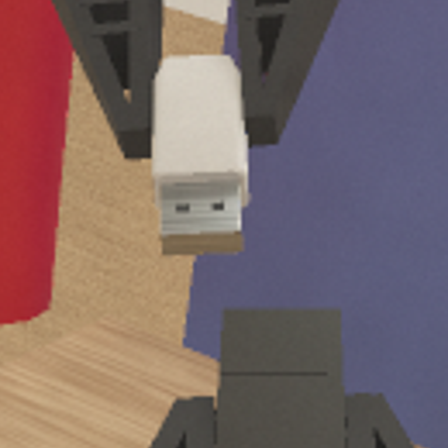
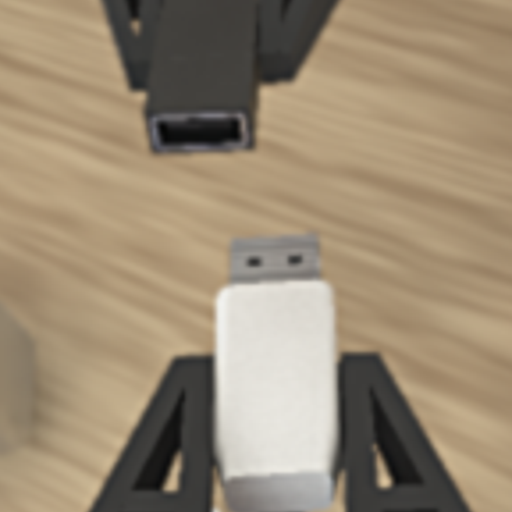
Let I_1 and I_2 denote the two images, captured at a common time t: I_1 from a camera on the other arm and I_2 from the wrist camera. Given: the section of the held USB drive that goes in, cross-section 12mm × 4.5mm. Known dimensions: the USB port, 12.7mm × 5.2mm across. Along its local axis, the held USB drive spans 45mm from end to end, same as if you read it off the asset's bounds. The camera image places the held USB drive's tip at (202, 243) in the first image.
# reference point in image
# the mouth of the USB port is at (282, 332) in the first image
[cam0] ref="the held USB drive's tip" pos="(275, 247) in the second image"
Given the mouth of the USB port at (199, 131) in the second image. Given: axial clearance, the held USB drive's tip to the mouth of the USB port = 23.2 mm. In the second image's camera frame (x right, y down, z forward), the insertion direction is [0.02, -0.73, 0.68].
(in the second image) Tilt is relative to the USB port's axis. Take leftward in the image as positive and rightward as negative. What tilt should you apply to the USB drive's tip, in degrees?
-2°
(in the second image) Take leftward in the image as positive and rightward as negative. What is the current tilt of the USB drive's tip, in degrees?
2°
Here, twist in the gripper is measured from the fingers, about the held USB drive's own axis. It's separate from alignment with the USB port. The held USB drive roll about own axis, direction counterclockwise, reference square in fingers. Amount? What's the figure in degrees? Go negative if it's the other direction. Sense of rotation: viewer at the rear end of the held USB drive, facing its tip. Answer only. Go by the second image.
4
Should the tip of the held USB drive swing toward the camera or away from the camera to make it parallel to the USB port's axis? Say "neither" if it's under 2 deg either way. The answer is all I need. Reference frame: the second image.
Toward
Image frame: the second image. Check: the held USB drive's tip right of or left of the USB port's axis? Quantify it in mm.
12.3 mm right
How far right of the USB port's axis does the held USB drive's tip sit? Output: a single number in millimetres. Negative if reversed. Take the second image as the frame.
12.3
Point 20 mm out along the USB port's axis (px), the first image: (283, 243)
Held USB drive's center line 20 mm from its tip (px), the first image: (200, 161)
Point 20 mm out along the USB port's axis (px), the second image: (187, 222)
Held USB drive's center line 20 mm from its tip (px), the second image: (276, 346)
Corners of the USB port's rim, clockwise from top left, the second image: (153, 119), (240, 115), (244, 143), (159, 147)
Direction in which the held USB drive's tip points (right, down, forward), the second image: [-0.04, -0.67, 0.74]
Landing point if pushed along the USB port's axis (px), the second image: (282, 140)
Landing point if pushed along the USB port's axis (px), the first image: (193, 345)
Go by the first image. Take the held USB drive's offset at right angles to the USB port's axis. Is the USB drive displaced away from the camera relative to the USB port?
Yes
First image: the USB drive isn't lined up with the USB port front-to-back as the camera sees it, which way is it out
back, away from the camera
